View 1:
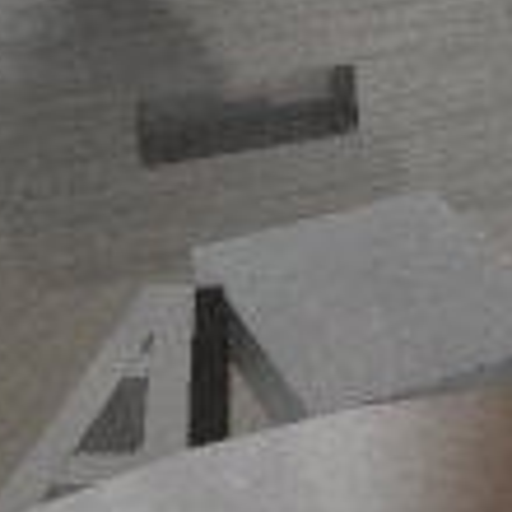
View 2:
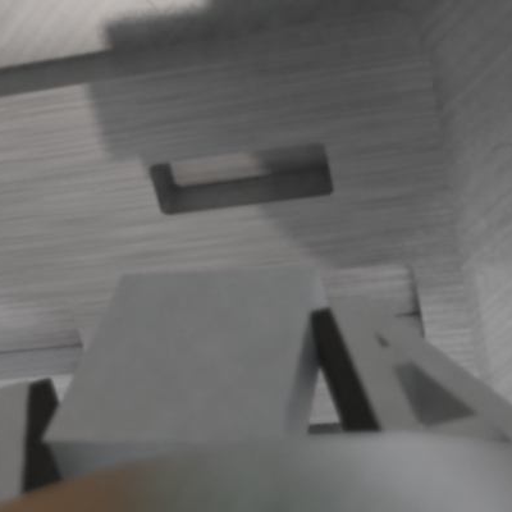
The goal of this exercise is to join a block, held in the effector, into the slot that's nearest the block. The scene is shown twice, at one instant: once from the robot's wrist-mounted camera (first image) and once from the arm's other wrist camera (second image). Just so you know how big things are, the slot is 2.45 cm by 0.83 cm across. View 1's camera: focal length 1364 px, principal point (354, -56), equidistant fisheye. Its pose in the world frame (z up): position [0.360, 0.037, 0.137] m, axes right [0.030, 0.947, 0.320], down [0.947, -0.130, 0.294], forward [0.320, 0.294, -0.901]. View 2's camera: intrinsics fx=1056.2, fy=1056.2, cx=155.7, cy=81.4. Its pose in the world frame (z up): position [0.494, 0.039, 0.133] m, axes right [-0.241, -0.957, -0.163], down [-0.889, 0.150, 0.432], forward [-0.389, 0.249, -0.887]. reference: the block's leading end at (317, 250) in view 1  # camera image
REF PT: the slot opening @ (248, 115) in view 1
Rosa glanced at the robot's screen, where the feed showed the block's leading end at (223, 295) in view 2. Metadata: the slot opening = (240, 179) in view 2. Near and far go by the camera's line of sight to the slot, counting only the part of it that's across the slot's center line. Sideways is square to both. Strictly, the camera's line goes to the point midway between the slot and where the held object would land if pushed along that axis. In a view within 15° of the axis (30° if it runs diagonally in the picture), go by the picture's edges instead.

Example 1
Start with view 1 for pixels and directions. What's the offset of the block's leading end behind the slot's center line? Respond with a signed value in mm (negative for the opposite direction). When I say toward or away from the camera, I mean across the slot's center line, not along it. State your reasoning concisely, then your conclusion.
View 1: leading end at (317, 250), slot at (248, 115)
View 2: leading end at (223, 295), slot at (240, 179)
Let g be the gap along the axis, d the offset away from view 1's camera, and s the offset to the right in view 1
s ≈ -1.2 mm
In view 1 it looks 13.6 mm out along the axis: 0.48 g + 0.88 d + 0.01 s = 13.6
In view 2 it looks 13.2 mm out along the axis: 0.52 g - 0.6 d + 0.61 s = 13.2
Solving: g = 27.4 mm, d = 0.5 mm
Final answer: 0.5

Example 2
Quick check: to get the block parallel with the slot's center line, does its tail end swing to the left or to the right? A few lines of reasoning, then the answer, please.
Leading end at (317, 250)
20 mm back along its center line: (419, 368)
If it were straight, that would be at (394, 374)
The difference has a component of 24.4 px to the right
At about 12.81 px/mm, that's 24.4 / 12.81 = 1.9 mm
Its tail end leans asin(1.9 / 20) = 5° that way, so its leading end points to the left
Final answer: Left
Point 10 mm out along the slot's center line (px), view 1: (273, 156)
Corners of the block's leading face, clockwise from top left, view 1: (191, 247), (432, 187), (432, 252), (198, 314)
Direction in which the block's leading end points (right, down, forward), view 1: [-0.42, -0.28, 0.86]
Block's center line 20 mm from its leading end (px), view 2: (180, 422)
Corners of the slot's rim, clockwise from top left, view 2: (147, 165), (323, 141), (334, 194), (162, 216)
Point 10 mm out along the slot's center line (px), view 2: (233, 219)
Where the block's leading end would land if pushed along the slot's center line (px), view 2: (244, 172)
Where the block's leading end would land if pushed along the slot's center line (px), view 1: (241, 125)
